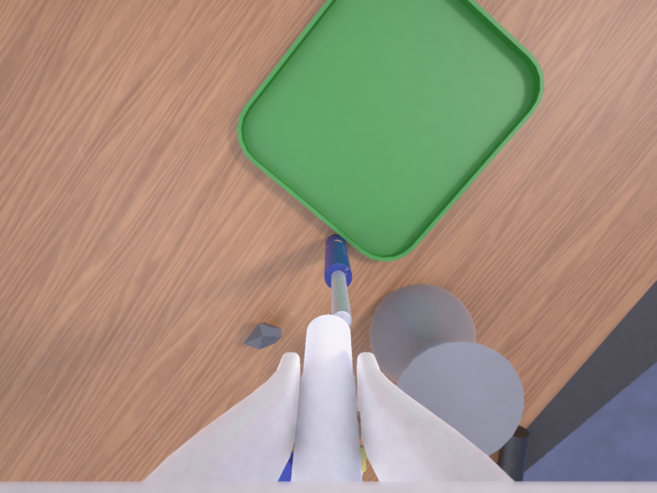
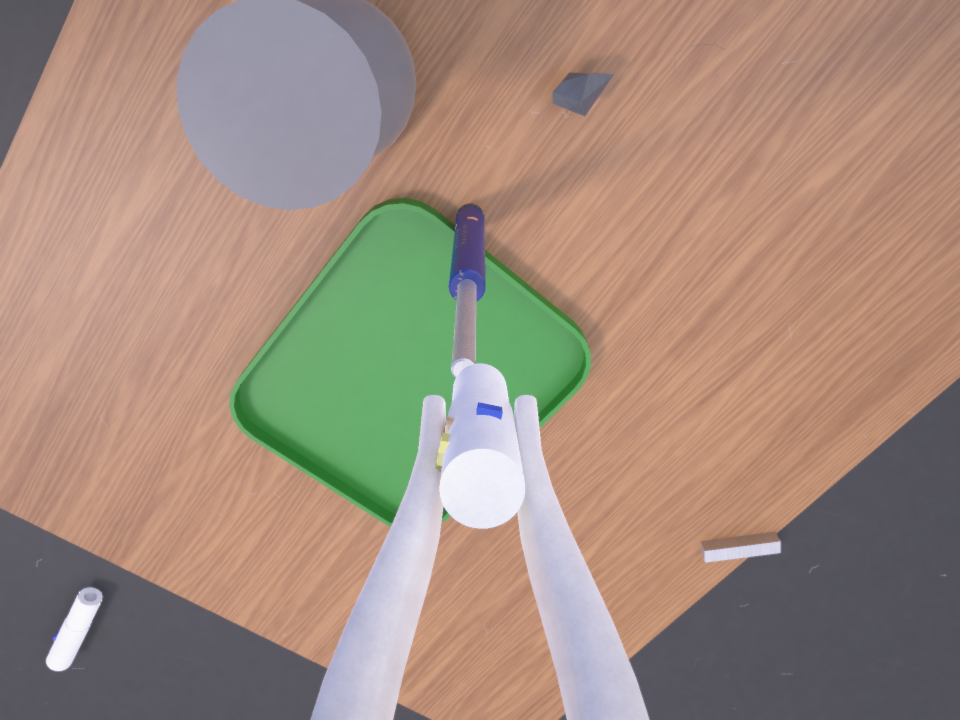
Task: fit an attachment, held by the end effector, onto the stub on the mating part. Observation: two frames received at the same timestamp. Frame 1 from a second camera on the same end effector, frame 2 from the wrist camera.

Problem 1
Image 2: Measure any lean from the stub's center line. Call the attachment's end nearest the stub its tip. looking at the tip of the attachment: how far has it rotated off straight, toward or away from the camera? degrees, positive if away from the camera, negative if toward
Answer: +13°
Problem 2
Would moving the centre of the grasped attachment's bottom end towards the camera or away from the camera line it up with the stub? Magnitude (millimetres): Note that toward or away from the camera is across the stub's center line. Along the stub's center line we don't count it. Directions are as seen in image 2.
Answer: away, 0.4 mm
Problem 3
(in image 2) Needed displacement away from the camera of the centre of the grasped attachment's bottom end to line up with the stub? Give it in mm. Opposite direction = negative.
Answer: 0.4
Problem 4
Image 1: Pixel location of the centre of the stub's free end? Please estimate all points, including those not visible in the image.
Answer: [341, 321]
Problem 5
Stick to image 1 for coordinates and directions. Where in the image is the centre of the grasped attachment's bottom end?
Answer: [328, 333]
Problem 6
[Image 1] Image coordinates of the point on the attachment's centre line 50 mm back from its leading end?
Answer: [327, 457]
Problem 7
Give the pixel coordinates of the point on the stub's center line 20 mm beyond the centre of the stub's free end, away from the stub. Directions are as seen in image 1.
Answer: [343, 342]
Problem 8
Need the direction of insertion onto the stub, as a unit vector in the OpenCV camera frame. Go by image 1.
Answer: [0.00, -0.17, 0.99]
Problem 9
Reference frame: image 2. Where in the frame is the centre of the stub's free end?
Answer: [463, 370]
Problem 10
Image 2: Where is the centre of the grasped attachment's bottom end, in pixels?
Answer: [479, 389]
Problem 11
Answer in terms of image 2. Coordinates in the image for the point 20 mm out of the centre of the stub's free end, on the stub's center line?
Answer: [461, 407]
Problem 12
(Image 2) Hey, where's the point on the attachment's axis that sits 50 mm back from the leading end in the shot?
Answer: [481, 461]
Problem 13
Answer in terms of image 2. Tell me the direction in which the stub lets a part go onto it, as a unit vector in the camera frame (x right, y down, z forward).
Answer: [0.00, -0.44, 0.90]
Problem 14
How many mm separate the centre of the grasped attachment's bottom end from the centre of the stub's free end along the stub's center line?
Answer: 11.2 mm
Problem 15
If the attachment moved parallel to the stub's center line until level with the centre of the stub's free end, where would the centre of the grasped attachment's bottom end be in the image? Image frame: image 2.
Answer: [479, 369]
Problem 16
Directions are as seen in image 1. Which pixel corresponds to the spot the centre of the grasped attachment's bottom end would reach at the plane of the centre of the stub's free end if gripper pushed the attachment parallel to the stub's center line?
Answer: [328, 321]
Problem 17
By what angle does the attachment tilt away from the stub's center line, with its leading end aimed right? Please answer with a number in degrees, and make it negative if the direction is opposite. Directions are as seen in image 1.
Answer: 1
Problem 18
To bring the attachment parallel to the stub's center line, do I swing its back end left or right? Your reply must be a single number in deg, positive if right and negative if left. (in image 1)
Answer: 1
